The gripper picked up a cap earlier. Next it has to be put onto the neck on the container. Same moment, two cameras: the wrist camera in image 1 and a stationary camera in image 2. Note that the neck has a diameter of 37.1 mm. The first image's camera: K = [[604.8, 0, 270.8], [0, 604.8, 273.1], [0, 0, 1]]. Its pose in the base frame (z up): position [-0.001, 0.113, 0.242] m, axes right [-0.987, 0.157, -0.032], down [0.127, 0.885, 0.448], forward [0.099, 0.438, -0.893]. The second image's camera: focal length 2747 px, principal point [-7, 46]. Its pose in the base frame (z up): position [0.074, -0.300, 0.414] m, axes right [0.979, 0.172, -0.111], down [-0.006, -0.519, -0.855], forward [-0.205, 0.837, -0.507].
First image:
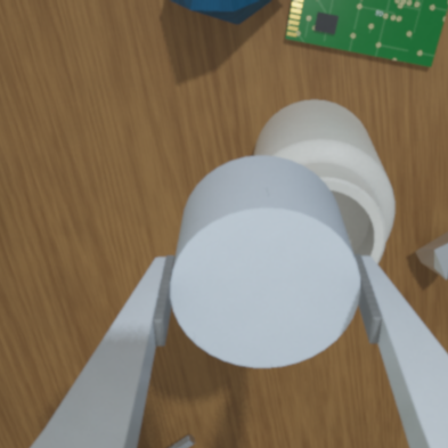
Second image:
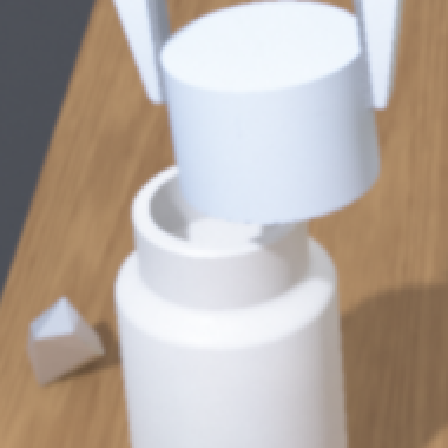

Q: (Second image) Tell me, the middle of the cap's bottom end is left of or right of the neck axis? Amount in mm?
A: Right, 13.2 mm
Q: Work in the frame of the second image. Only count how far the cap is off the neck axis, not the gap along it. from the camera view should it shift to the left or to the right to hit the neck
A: to the left
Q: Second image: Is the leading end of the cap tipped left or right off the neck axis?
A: Right
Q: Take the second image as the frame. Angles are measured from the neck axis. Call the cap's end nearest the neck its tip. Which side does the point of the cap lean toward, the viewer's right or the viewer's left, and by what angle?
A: The viewer's right, 3°
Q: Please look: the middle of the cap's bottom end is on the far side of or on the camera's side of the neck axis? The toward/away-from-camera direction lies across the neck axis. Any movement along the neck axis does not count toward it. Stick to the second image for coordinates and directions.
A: Camera's side
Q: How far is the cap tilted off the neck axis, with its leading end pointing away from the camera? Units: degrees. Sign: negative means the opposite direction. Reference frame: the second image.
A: -6
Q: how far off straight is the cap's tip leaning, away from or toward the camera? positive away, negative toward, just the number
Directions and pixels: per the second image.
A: -6°
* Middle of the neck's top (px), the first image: [321, 240]
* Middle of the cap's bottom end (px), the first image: [261, 230]
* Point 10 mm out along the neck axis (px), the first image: [323, 254]
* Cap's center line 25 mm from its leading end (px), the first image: [265, 282]
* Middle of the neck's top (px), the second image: [218, 203]
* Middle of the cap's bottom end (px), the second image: [279, 175]
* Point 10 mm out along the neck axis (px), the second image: [215, 164]
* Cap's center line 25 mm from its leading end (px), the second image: [266, 67]
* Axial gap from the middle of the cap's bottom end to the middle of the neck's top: 14.8 mm
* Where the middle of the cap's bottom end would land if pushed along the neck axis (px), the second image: [283, 234]
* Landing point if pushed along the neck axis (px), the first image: [264, 210]
